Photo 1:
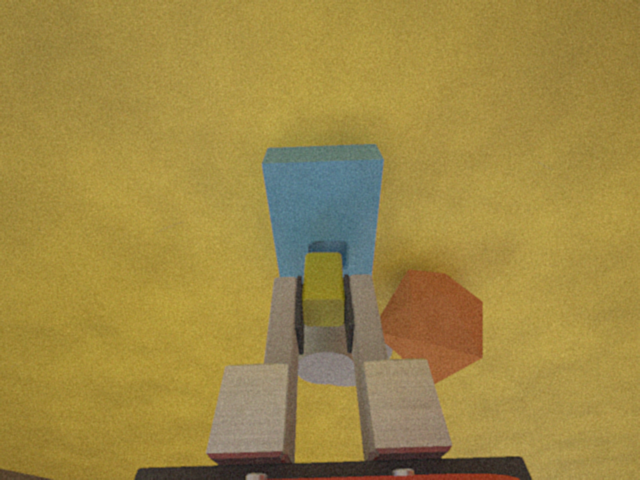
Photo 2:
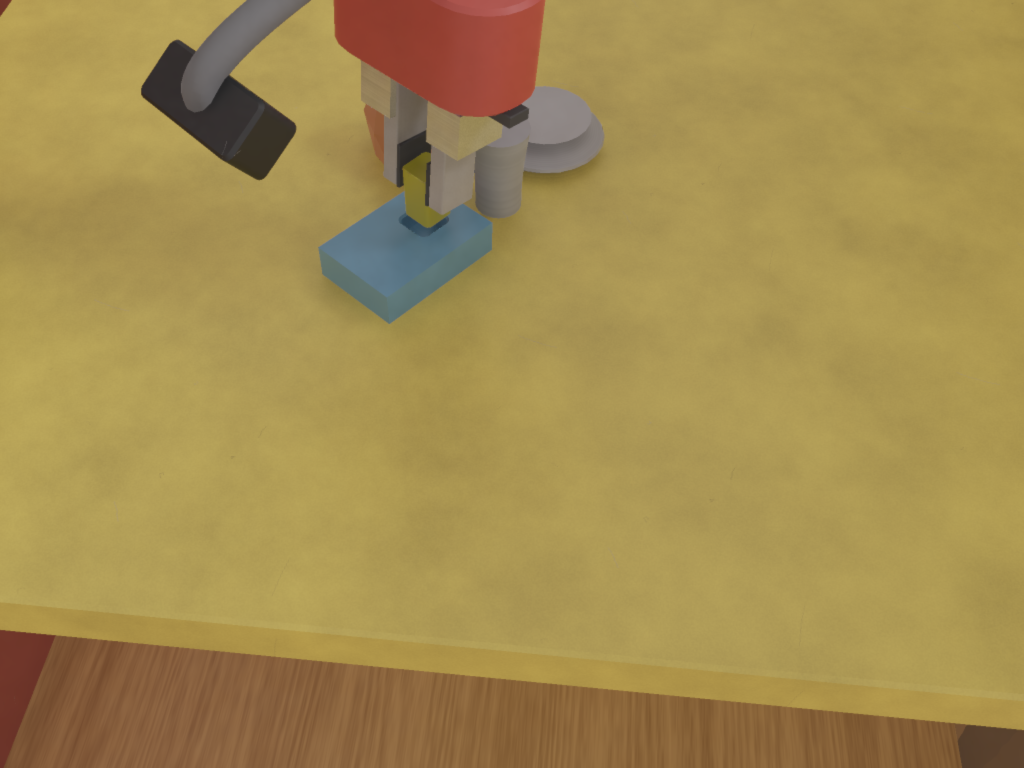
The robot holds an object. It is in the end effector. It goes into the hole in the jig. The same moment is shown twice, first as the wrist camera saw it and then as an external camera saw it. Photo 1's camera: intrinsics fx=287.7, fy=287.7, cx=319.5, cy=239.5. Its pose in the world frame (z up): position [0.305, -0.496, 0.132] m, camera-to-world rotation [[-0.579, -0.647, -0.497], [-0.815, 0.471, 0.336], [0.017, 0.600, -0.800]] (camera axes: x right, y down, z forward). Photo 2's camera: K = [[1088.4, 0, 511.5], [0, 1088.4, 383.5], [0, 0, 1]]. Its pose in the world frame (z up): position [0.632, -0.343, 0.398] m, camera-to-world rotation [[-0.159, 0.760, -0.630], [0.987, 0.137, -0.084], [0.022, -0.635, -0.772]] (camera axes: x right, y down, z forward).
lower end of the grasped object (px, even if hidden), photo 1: [323, 265]
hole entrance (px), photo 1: [328, 256]
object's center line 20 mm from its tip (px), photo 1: [323, 295]
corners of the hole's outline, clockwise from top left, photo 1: [309, 243], [347, 241], [346, 269], [311, 270]
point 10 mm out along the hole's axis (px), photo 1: [329, 270]
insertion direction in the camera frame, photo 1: [-0.02, -0.60, 0.80]
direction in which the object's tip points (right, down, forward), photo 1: [0.01, -0.58, 0.81]
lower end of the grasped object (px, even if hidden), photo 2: [428, 212]
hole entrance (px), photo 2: [423, 219]
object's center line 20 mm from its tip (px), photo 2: [426, 182]
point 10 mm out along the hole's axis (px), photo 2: [423, 204]
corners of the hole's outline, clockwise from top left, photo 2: [398, 219], [424, 202], [449, 219], [423, 237]
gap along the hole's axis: 6.0 mm
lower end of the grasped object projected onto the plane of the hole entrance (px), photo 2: [428, 221]
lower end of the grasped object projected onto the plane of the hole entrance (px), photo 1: [323, 258]
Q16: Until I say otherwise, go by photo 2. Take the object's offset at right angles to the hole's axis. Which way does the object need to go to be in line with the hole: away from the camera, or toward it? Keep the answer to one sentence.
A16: It needs to go away from the camera.
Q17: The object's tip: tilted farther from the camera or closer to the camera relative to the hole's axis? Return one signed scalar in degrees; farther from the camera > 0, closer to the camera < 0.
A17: 2
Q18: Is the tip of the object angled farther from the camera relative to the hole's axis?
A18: yes
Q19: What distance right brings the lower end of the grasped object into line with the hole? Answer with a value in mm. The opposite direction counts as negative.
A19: -2.5
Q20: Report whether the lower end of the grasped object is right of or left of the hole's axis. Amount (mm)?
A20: 2.5 mm right
